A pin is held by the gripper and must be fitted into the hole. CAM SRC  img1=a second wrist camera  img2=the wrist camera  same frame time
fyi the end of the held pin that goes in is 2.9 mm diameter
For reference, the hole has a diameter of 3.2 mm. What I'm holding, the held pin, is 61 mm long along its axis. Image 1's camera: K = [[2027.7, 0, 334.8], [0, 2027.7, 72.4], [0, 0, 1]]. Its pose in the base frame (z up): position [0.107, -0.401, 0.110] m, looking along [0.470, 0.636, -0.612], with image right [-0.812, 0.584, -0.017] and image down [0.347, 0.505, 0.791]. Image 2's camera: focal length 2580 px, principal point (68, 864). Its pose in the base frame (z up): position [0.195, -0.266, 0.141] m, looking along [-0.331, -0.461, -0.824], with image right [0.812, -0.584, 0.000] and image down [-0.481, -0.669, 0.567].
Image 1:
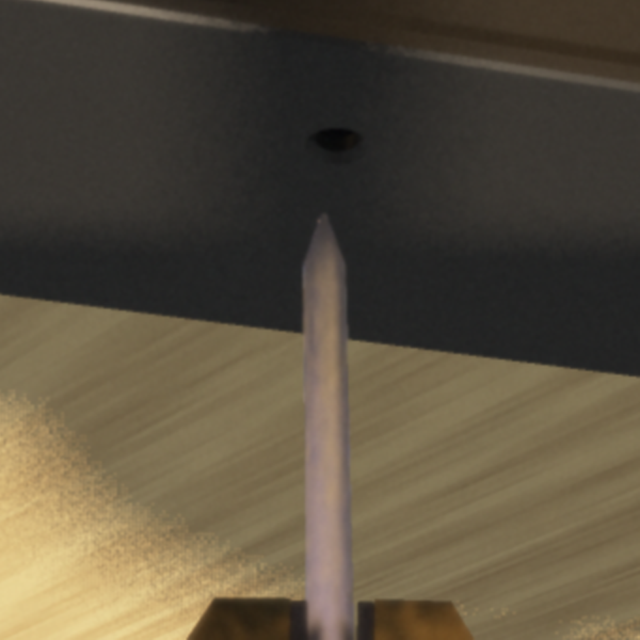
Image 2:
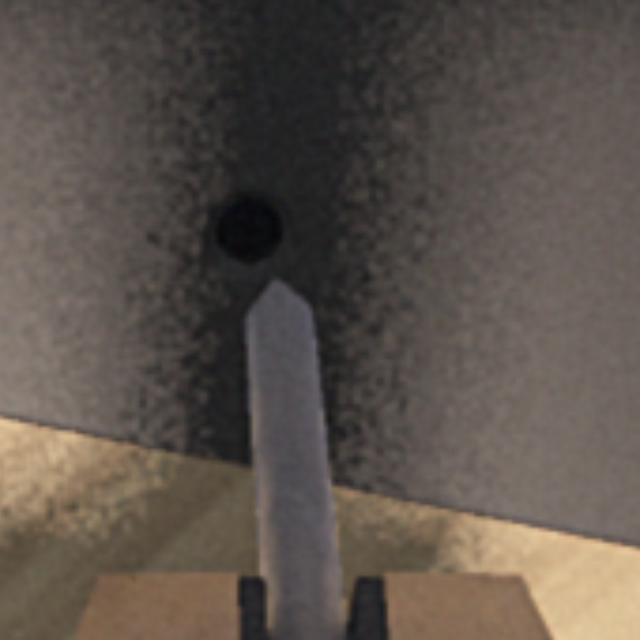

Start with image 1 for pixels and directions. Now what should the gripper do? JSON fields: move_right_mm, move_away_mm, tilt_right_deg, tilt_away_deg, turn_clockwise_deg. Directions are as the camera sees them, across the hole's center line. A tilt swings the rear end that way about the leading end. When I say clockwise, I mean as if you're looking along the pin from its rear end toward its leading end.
{"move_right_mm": 0.8, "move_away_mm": 0.0, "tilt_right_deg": -2, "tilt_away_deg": 1, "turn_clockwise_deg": 0}
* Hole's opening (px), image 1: (336, 146)
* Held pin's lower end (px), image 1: (323, 215)
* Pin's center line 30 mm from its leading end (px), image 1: (330, 626)
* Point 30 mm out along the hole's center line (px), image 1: (328, 539)
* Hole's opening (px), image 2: (250, 236)
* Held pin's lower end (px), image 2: (276, 284)
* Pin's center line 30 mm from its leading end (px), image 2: (304, 623)
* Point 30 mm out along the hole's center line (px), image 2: (298, 534)
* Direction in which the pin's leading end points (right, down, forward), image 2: [0.03, -0.58, 0.81]
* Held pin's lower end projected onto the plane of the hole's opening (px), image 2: (268, 236)
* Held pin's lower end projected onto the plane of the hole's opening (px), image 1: (325, 146)
